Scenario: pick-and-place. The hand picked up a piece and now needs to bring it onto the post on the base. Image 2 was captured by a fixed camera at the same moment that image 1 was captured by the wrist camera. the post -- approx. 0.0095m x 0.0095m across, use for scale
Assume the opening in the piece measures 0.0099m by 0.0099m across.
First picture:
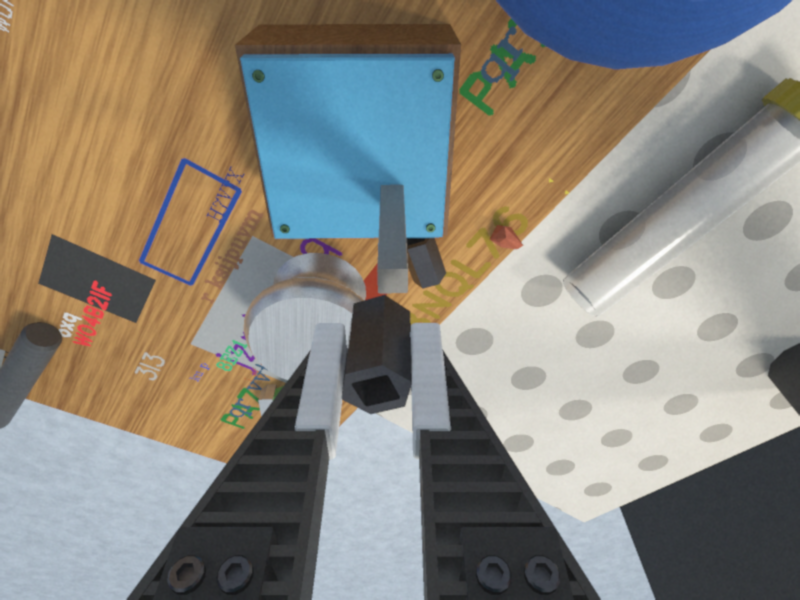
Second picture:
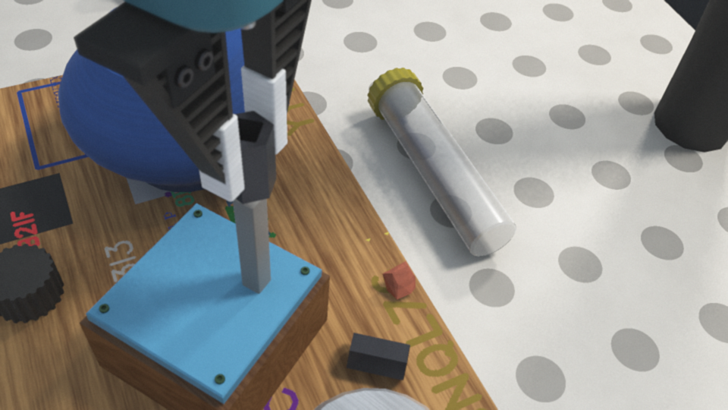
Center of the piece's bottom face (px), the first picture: x=379, y=318
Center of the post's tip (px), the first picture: x=392, y=281
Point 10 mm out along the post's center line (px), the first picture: x=392, y=301
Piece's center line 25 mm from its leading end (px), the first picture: x=376, y=383
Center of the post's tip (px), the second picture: x=249, y=196
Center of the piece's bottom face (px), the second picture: x=250, y=184
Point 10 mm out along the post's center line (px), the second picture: x=248, y=178
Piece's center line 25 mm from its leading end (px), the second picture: x=246, y=135
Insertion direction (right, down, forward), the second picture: [-0.07, 0.64, 0.76]
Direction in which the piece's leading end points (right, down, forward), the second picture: [-0.07, 0.63, 0.77]
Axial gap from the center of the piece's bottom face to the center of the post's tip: 13 mm
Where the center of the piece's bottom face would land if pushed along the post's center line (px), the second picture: x=252, y=207
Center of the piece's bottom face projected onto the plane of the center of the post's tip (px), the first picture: x=380, y=291
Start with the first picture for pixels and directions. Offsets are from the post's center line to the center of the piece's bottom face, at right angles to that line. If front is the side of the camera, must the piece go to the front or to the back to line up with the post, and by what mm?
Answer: To the front, 4 mm.
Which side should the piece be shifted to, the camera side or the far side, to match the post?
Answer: The camera side, 4 mm.
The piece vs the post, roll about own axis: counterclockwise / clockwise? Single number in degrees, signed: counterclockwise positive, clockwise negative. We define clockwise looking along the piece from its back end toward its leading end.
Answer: 20
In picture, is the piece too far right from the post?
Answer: No
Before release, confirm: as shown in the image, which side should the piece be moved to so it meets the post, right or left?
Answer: Right
